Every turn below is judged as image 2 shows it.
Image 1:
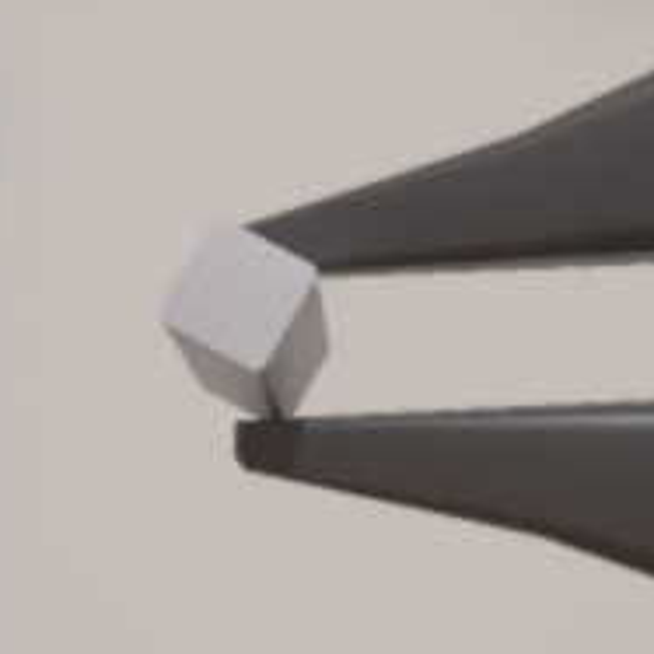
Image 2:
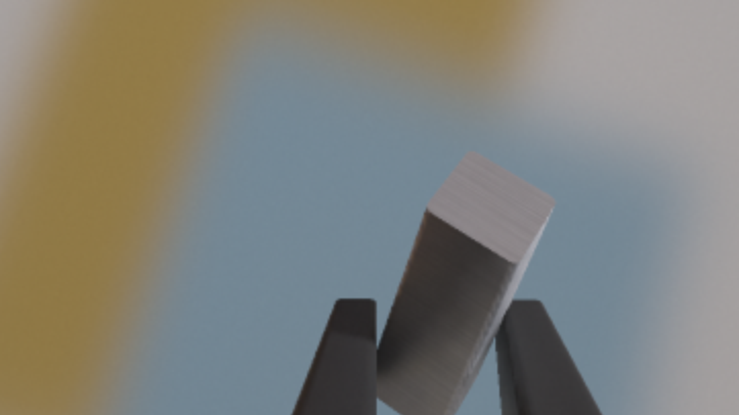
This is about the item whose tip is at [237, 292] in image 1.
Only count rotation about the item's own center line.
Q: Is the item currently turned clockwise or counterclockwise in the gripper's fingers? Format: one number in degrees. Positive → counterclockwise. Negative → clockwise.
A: -31
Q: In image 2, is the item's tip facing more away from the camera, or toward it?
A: Toward
